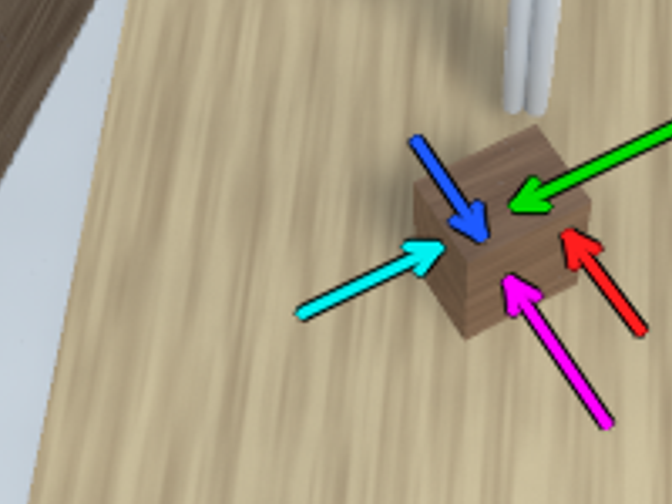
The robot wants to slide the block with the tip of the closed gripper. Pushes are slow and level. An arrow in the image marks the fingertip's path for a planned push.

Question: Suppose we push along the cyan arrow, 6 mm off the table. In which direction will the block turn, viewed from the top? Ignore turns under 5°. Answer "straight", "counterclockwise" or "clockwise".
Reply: clockwise
